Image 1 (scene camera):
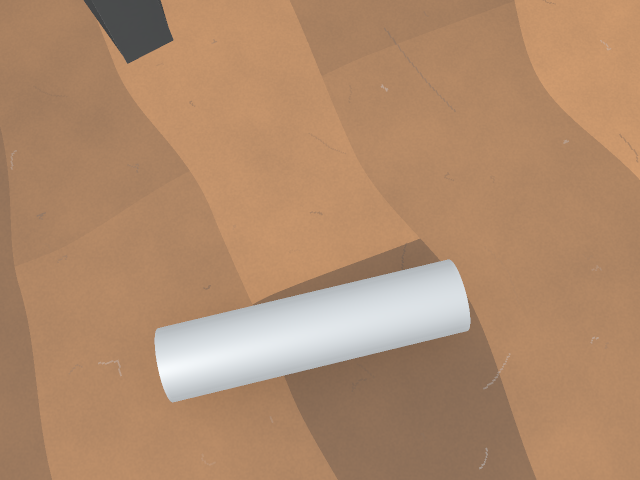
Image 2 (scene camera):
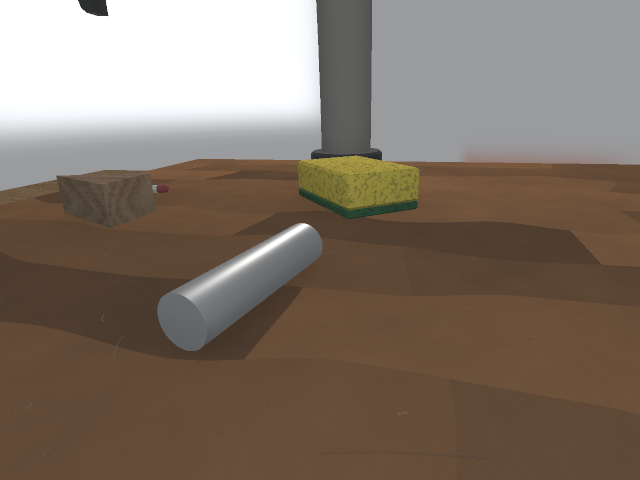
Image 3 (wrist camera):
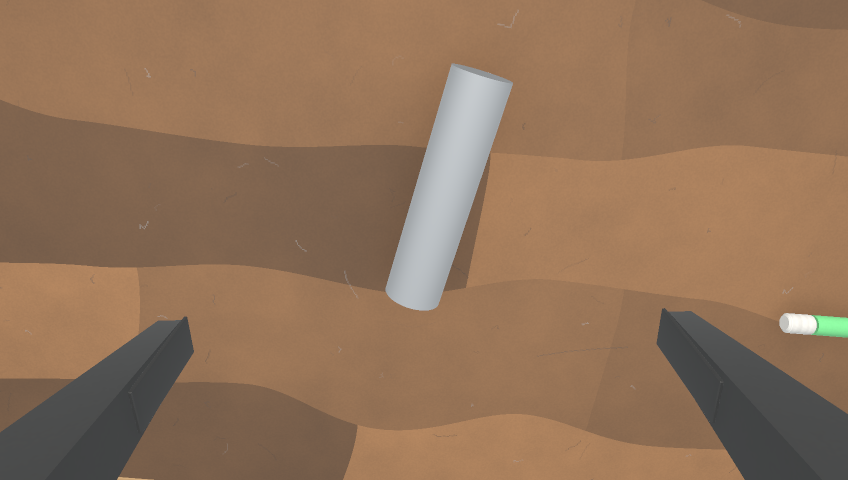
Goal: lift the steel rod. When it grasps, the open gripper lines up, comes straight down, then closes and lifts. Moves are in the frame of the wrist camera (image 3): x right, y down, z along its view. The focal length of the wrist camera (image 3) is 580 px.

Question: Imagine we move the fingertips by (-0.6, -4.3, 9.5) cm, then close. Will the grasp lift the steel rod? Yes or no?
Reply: Yes

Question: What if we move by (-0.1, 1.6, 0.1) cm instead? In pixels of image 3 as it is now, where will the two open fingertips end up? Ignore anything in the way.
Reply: (186, 419) and (649, 411)

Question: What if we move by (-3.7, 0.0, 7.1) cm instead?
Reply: (164, 297) and (448, 292)

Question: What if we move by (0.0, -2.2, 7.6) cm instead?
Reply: (286, 228) and (562, 223)

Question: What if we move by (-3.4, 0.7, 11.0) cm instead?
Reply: (216, 304) and (450, 300)

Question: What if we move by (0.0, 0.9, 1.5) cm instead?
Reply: (219, 364) and (629, 356)

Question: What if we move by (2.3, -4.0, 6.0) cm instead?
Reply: (352, 163) and (653, 158)
